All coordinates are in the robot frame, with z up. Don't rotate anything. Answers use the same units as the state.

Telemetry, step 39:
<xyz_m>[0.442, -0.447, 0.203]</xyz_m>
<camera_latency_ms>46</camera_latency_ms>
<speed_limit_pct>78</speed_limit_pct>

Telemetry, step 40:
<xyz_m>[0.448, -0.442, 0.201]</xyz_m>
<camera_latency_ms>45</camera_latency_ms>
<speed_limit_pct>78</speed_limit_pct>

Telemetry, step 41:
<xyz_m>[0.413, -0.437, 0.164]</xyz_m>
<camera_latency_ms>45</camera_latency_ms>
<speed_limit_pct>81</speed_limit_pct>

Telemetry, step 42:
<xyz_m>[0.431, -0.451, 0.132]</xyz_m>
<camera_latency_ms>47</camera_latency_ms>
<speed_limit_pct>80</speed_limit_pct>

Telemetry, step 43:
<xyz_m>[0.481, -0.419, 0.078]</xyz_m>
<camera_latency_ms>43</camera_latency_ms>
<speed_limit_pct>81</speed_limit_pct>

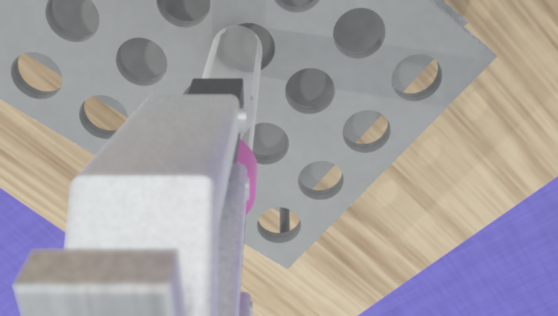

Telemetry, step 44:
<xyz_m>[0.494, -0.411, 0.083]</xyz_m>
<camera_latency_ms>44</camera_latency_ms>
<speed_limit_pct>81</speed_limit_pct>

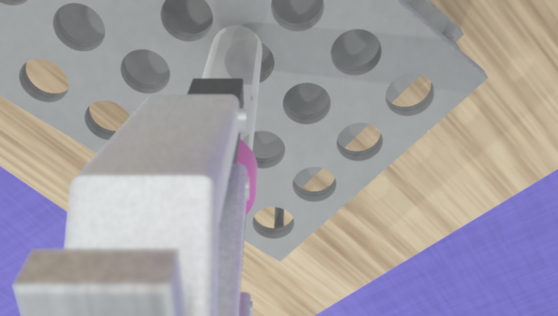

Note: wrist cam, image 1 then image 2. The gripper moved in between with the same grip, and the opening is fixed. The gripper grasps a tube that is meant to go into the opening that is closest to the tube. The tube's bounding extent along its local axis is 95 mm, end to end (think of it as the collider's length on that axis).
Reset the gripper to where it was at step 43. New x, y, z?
[0.481, -0.419, 0.078]
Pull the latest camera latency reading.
44 ms
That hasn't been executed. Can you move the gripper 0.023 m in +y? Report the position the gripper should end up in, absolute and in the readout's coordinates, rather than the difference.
[0.494, -0.388, 0.083]
